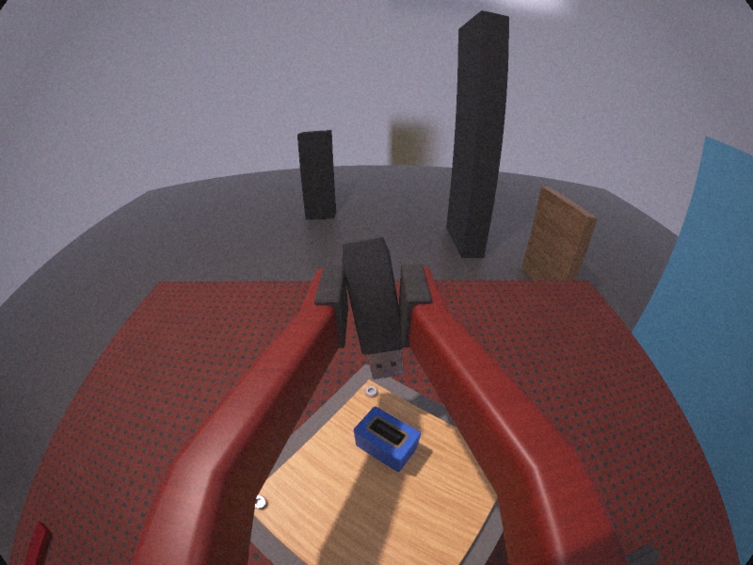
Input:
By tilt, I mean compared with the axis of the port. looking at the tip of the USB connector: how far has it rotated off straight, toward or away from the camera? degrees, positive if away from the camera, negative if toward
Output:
-18°
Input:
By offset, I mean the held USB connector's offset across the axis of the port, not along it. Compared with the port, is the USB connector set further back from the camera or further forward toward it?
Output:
Further back
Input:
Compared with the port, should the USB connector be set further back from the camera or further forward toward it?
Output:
Further forward
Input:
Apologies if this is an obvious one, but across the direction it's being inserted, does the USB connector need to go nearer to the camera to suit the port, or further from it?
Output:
nearer
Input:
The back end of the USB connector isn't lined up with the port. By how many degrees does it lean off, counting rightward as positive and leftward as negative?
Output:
-11°
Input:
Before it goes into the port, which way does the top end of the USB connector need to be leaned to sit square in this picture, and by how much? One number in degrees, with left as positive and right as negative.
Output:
-11°
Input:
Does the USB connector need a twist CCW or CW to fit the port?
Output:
It needs a 37° twist CW.
